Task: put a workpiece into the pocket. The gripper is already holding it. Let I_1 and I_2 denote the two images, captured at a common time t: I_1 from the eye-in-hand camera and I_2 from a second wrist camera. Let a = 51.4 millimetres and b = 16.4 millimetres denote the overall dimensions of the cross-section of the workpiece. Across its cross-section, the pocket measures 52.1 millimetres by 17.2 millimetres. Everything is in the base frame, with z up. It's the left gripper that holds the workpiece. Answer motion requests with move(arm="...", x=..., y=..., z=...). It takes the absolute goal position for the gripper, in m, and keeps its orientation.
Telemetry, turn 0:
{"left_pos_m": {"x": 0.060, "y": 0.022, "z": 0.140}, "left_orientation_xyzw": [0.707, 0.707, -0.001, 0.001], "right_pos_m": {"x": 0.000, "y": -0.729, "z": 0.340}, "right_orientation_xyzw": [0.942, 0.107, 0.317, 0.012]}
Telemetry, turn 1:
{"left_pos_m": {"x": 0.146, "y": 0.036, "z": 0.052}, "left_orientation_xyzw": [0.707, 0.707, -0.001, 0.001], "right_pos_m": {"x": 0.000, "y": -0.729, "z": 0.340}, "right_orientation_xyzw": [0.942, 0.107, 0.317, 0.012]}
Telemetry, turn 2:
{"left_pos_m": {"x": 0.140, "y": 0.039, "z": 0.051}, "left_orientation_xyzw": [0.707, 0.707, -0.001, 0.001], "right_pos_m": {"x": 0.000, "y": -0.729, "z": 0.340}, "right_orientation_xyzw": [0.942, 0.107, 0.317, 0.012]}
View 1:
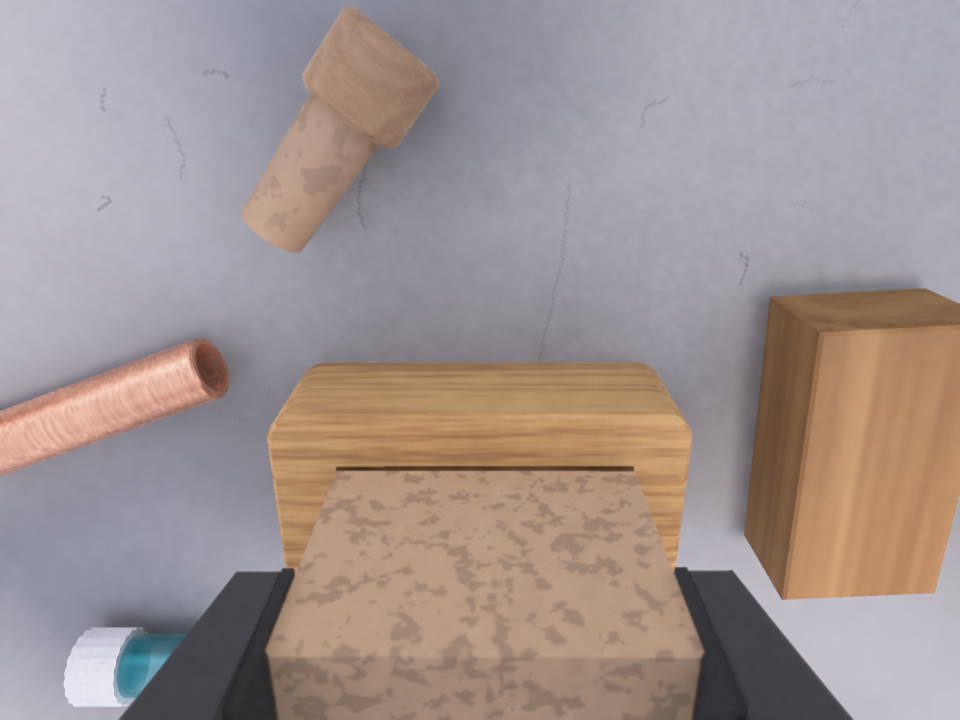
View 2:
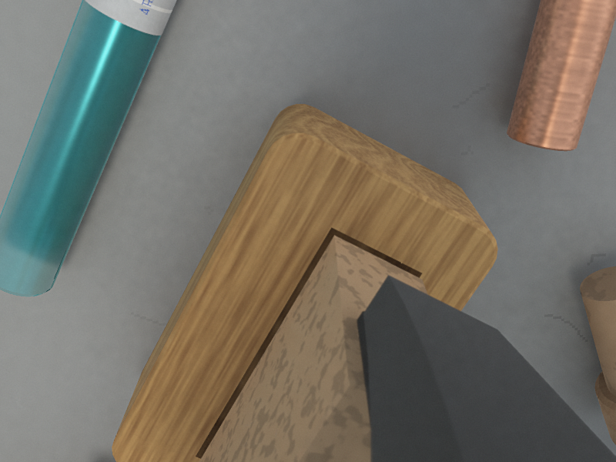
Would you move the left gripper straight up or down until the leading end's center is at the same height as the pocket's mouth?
move(arm="left", x=0.140, y=0.039, z=0.050)
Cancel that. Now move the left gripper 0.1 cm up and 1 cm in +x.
move(arm="left", x=0.150, y=0.039, z=0.052)
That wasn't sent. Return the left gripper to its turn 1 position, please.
move(arm="left", x=0.146, y=0.036, z=0.052)
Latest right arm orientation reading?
[0.942, 0.107, 0.317, 0.012]
